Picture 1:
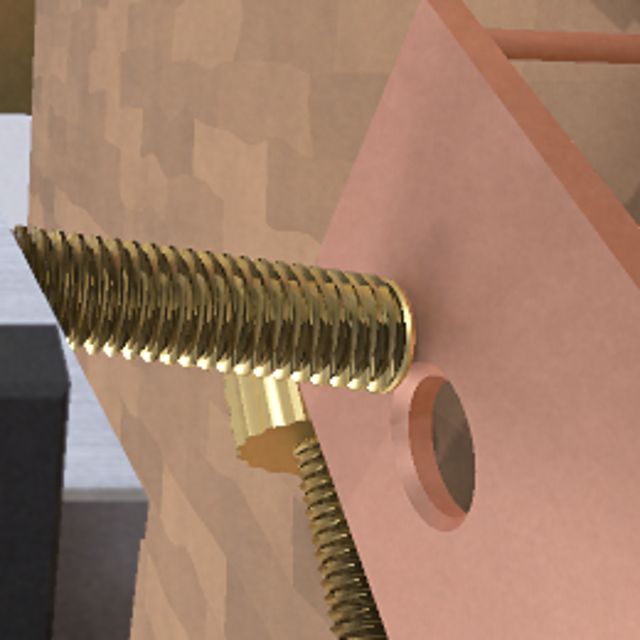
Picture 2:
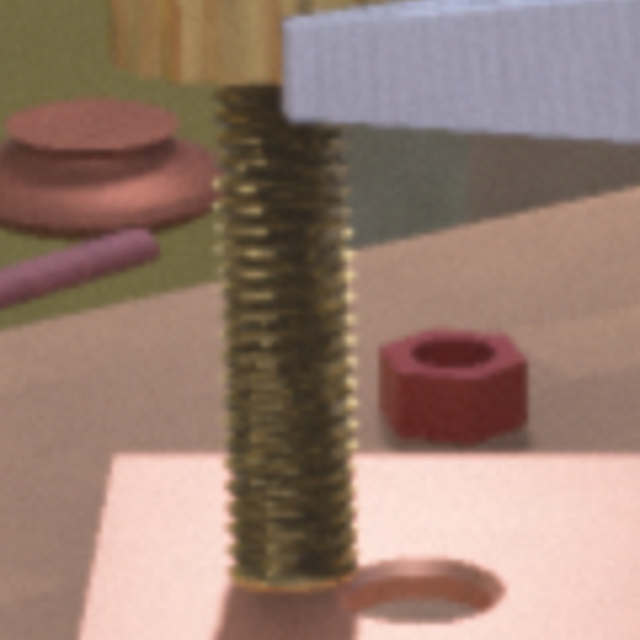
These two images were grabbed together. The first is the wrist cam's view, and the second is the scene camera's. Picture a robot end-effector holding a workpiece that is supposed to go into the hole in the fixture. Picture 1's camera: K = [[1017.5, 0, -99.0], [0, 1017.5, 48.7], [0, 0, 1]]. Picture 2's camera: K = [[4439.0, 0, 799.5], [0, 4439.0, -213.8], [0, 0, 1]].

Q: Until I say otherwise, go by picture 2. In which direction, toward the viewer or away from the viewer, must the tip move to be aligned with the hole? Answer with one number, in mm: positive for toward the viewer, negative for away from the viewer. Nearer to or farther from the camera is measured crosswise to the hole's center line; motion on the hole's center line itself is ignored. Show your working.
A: Picture 2: tip at (293, 574), hole at (420, 590)
Picture 1: tip at (385, 334), hole at (429, 444)
Let g be the gap along the axis, d the offset away from picture 2's camera, and s the offset to the right in picture 2
s ≈ -18.4 mm
In picture 2 it looks 2.4 mm out along the axis: 0.92 g + 0.39 d + 0.01 s = 2.4
In picture 1 it looks 4.5 mm out along the axis: 0.89 g - 0.38 d - 0.26 s = 4.5
Solving: g = 1.3 mm, d = 3.7 mm
Final answer: +3.7
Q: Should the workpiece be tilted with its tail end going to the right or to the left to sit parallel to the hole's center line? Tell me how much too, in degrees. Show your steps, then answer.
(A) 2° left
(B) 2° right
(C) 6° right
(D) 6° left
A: Tip at (293, 574)
50 mm back along its center line: (283, 238)
If it were straight, that would be at (295, 248)
The difference has a component of 12.2 px to the left
At about 6.98 px/mm, that's 12.2 / 6.98 = 1.7 mm
Its tail end leans asin(1.7 / 50) = 2° that way, so its tip points to the right
Final answer: B
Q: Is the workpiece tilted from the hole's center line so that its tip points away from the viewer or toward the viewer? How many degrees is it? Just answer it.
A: Toward, 7°
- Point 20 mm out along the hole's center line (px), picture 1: (303, 440)
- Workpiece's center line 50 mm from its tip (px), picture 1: (97, 294)
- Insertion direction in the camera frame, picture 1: [1.00, 0.04, 0.01]
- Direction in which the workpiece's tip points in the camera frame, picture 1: [0.99, 0.15, 0.05]
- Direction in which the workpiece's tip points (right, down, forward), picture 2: [0.02, 0.99, 0.11]
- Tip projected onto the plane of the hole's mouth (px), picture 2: (293, 581)
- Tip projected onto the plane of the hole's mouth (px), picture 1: (392, 335)
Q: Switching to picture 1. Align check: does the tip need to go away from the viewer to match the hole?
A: No
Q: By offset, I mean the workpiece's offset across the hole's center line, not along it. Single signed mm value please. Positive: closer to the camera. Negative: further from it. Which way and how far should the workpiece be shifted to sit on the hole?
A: 8.2
